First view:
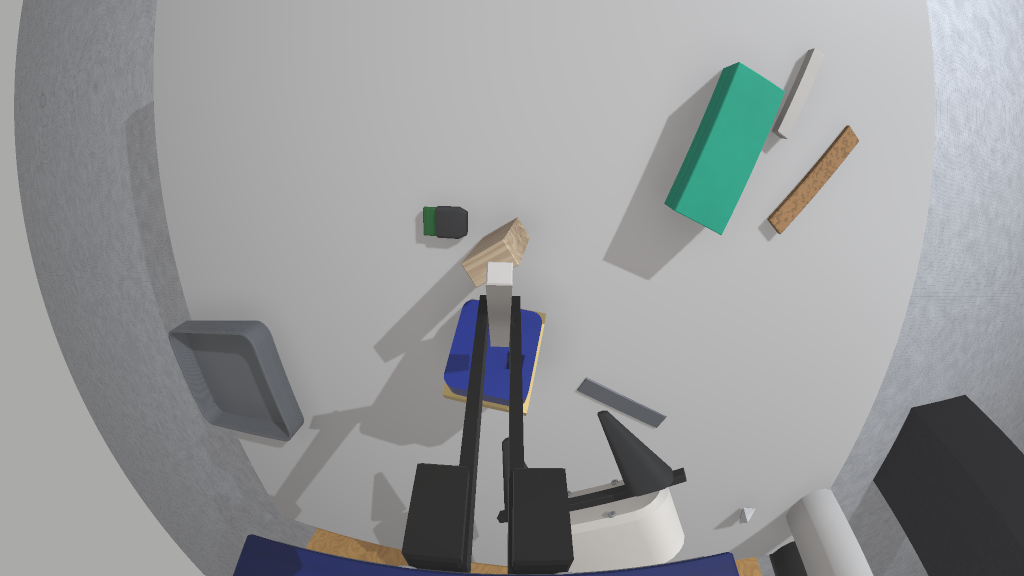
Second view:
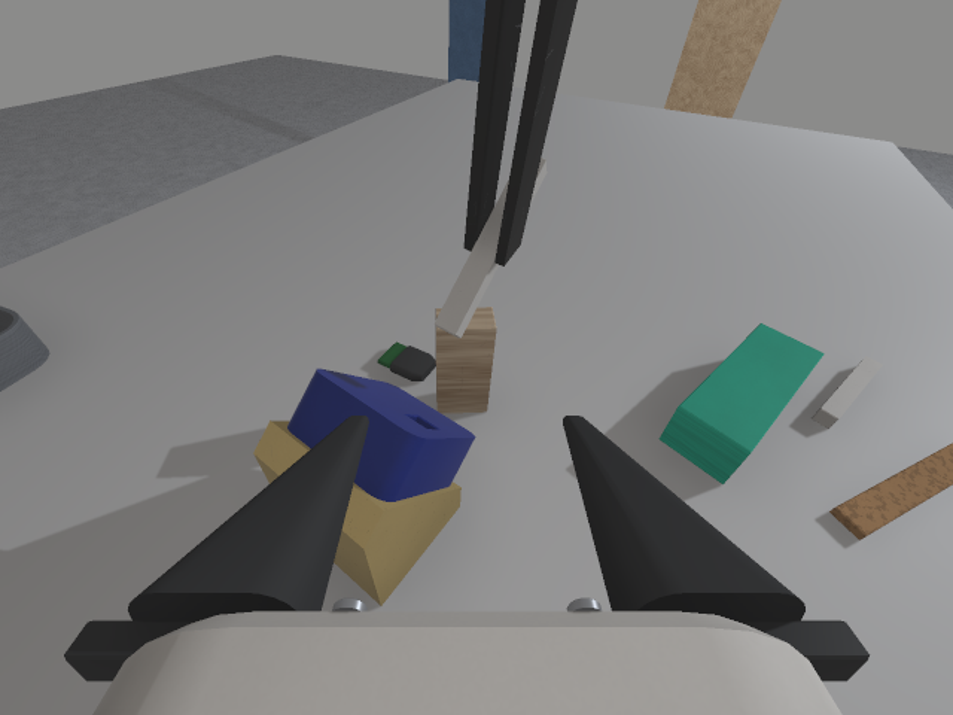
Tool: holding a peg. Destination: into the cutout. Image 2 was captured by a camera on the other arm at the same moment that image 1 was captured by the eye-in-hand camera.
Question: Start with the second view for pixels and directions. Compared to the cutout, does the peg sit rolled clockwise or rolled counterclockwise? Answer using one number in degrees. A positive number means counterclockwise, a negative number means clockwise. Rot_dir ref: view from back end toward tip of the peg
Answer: 11
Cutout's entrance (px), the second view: (422, 421)
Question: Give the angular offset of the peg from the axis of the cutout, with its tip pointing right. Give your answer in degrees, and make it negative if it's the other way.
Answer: 0
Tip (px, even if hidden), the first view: (500, 338)
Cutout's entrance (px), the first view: (514, 361)
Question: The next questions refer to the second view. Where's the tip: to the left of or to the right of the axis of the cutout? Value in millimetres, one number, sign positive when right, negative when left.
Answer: -8
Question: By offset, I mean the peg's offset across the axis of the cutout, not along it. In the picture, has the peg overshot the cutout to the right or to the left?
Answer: It has overshot to the left.
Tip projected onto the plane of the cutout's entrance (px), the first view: (500, 356)
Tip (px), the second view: (447, 332)
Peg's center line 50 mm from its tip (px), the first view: (499, 303)
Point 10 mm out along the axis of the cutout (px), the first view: (514, 357)
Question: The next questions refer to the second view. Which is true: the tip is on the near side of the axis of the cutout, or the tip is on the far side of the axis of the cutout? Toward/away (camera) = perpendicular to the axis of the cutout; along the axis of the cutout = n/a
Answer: Far side
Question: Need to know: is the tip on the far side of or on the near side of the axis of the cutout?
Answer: Far side
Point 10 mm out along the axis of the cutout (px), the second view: (433, 399)
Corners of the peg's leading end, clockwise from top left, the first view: (492, 330), (508, 331), (507, 346), (491, 345)
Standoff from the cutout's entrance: 37 mm
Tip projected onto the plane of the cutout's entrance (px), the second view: (406, 410)
